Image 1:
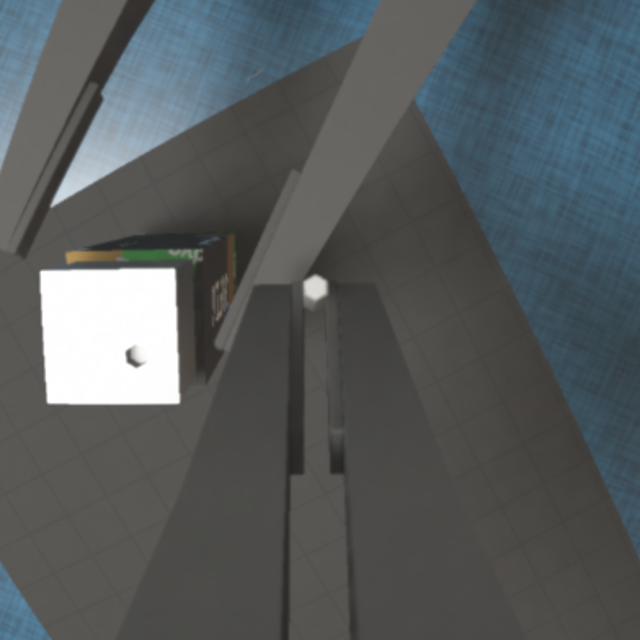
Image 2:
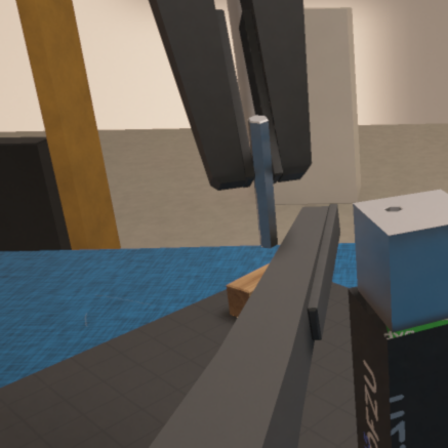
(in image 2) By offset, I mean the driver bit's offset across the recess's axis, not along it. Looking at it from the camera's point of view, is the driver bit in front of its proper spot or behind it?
front
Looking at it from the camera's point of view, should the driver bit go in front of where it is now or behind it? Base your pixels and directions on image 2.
behind
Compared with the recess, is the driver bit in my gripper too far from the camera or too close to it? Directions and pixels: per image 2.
It's too close to the camera.
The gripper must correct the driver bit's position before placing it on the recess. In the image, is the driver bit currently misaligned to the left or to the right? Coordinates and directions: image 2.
To the left
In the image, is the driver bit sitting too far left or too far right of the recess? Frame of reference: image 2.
Left
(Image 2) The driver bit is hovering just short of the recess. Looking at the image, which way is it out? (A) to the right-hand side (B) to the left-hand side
B
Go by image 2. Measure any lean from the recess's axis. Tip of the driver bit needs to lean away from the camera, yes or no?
No
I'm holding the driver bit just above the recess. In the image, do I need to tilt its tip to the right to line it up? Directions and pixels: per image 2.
Yes
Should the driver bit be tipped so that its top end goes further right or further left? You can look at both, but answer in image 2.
left
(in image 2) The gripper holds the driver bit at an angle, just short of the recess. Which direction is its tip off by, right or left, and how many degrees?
Left, 2 degrees
